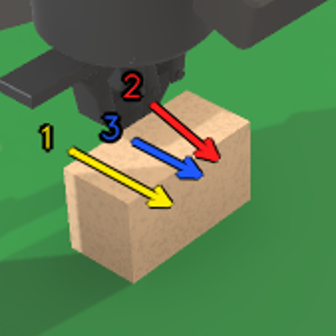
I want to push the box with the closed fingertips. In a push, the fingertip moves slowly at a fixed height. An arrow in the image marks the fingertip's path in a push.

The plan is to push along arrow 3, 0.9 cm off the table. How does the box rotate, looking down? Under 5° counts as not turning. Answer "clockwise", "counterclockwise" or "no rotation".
clockwise
